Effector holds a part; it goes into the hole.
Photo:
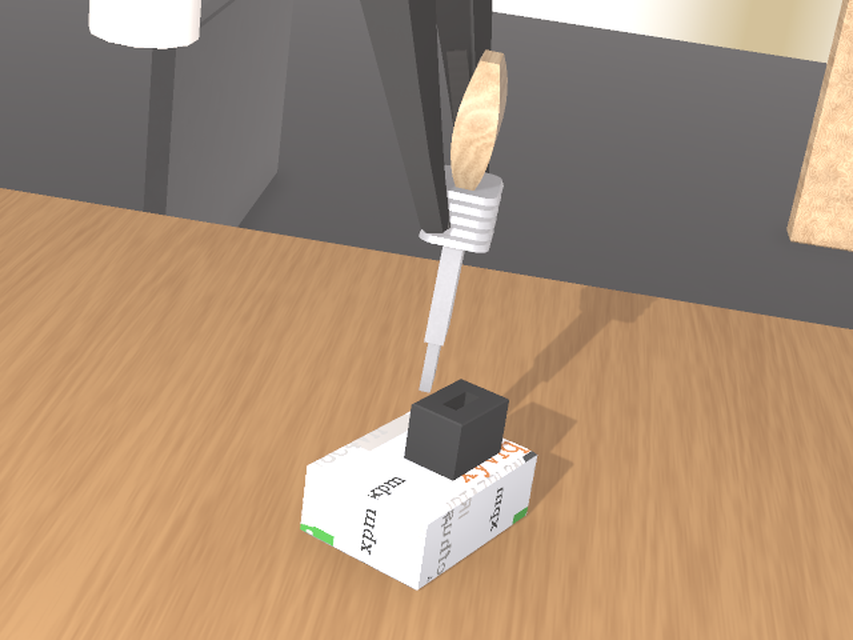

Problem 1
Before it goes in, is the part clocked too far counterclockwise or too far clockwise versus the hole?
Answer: counterclockwise
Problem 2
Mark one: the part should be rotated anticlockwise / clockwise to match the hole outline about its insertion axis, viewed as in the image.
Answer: clockwise
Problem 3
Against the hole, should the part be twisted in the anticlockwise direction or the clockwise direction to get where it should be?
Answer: clockwise
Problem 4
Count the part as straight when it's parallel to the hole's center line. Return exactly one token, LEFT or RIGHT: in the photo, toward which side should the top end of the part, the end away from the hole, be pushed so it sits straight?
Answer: LEFT
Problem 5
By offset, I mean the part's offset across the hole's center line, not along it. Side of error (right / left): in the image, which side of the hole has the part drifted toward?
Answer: Left
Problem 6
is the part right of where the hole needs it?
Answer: no
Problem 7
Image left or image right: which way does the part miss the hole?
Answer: Image left
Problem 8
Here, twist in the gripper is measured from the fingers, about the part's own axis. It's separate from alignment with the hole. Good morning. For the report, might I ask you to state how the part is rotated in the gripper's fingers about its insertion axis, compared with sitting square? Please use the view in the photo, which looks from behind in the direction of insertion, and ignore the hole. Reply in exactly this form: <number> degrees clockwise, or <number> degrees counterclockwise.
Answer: 12.9 degrees counterclockwise
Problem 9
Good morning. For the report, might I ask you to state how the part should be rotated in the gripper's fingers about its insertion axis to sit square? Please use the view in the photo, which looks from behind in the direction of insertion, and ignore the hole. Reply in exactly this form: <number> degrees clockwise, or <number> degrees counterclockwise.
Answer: 12.9 degrees clockwise
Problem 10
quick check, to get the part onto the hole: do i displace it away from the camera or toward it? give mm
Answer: toward the camera, 5.7 mm
